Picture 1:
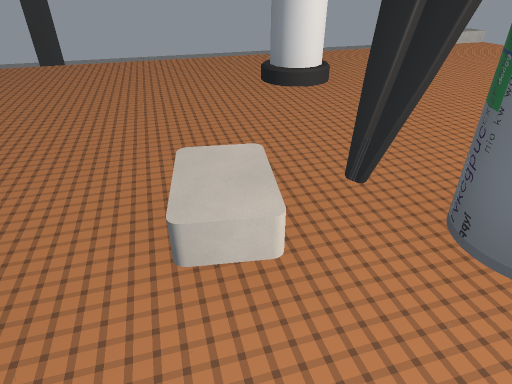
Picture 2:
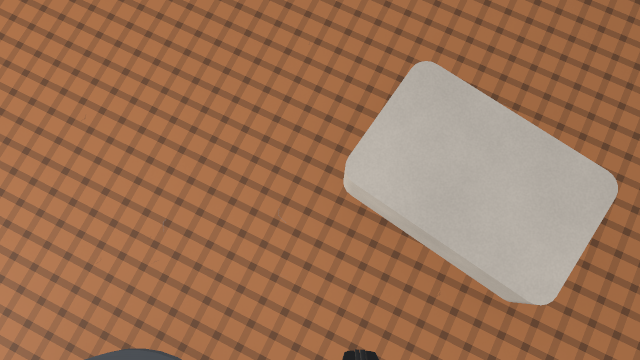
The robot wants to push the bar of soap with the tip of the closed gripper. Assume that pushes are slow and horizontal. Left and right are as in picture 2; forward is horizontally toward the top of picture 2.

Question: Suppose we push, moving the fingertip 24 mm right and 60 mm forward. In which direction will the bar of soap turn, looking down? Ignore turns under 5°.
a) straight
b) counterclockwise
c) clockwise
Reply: c

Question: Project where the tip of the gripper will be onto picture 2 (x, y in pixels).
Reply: [426, 177]
